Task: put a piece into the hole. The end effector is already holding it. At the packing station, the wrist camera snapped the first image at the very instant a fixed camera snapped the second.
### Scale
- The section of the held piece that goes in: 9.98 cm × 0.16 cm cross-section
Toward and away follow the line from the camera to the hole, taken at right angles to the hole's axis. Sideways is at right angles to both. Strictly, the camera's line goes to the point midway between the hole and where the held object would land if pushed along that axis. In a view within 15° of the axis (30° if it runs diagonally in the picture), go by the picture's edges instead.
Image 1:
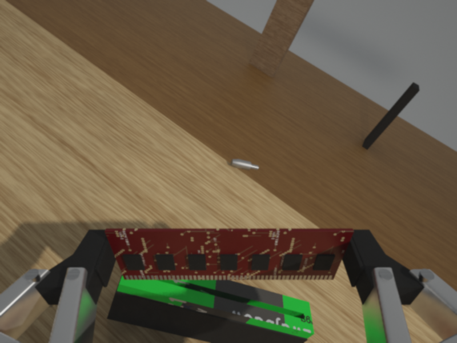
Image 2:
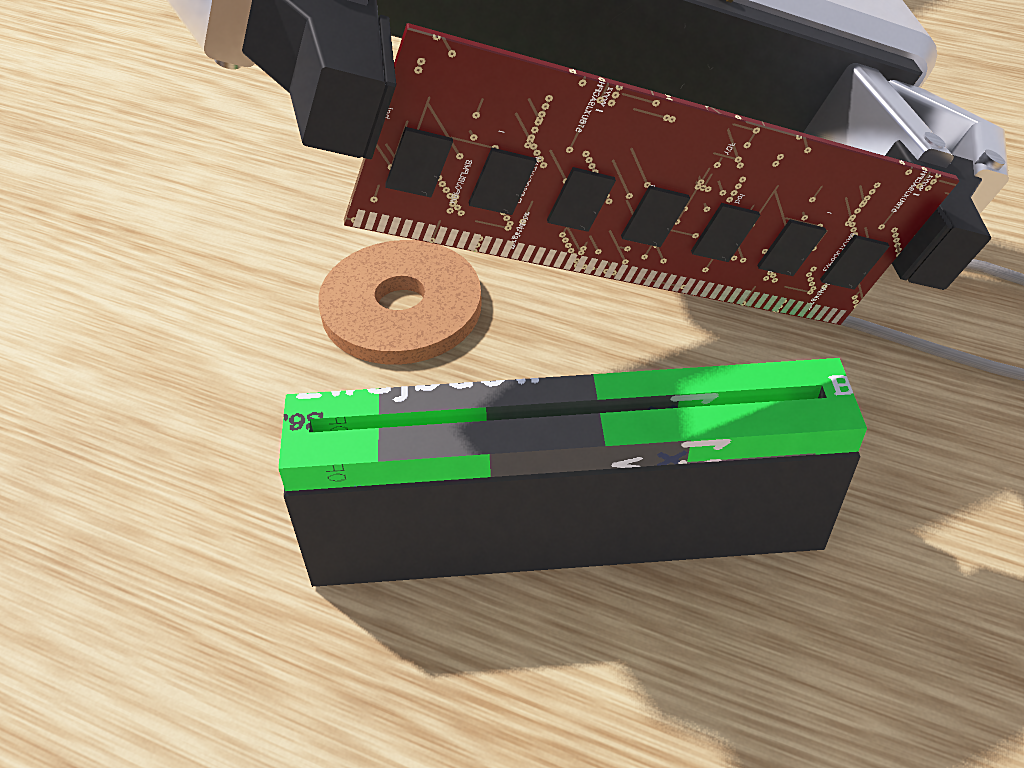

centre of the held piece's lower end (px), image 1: [228, 278]
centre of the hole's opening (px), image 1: [224, 295]
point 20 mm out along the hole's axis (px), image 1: [238, 277]
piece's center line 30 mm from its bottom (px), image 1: [229, 239]
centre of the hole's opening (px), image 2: [569, 408]
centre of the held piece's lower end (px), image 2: [614, 277]
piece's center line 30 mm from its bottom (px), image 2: [693, 143]
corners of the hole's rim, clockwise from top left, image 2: [314, 418], [817, 385], [822, 398], [313, 432]
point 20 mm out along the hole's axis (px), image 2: [571, 336]
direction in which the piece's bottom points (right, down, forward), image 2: [-0.36, 0.65, 0.67]
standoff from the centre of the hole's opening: 27.6 mm
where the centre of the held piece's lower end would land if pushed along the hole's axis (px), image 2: [606, 380]
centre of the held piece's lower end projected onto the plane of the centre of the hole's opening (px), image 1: [209, 303]
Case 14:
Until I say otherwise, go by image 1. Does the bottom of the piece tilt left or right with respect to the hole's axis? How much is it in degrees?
right, 18°
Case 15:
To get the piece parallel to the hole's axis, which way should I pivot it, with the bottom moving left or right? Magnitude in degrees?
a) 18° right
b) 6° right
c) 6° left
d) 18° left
d
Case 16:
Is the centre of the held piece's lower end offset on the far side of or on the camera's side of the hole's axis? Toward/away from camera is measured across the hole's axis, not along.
camera's side
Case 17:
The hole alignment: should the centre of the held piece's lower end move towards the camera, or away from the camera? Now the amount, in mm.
away, 10.1 mm
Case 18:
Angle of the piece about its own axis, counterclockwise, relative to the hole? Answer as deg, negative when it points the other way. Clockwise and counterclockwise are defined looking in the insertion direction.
+4
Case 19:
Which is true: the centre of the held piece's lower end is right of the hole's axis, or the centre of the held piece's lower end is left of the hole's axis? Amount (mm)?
left, 3.6 mm
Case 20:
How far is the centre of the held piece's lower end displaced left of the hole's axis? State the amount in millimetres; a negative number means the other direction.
+3.6
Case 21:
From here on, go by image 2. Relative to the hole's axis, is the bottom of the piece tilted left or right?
left
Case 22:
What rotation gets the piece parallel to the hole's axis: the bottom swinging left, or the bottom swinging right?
right
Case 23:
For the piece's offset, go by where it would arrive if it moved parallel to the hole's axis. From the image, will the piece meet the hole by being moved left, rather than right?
Yes
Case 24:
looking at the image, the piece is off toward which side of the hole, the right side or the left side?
the right side
